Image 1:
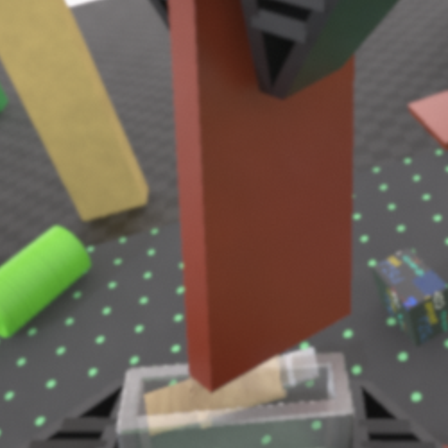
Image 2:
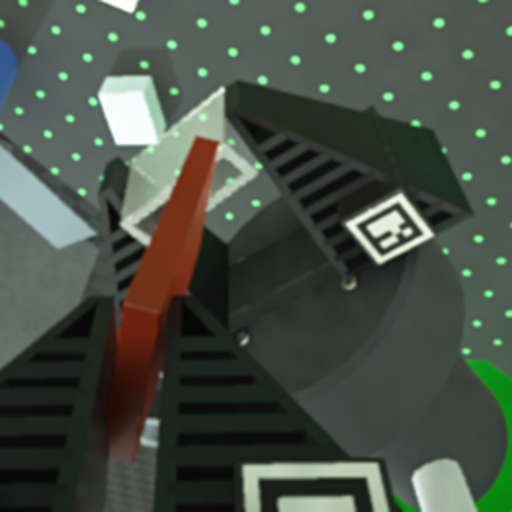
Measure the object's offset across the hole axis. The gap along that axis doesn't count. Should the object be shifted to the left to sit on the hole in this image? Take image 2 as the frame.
Yes

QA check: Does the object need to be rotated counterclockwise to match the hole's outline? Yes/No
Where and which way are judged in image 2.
No

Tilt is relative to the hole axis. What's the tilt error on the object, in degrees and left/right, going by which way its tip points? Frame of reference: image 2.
10° right

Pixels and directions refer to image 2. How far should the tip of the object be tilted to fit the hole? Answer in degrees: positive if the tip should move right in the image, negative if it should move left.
-10°

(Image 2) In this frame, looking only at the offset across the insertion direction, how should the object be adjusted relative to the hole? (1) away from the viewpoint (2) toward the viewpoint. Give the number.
1

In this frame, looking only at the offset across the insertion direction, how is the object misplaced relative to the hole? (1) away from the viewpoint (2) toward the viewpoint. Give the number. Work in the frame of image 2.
2

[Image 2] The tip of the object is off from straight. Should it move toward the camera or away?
toward

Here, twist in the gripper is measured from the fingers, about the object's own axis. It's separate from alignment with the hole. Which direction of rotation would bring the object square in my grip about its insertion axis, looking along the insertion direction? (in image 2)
Counterclockwise

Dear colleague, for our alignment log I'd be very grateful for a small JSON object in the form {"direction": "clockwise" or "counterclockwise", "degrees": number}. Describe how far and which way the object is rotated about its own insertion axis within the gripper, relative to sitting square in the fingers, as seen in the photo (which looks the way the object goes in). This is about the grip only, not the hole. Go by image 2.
{"direction": "clockwise", "degrees": 10}

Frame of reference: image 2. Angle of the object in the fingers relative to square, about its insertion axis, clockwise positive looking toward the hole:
+10°
